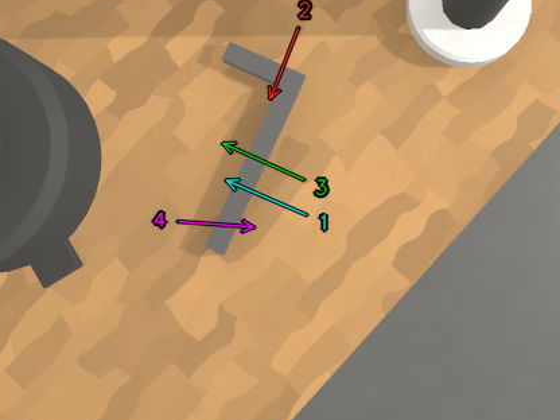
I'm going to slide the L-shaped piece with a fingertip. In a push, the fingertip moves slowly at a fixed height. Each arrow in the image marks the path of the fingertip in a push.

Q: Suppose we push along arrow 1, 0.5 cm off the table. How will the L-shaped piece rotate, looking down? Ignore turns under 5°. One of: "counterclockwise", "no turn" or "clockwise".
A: clockwise
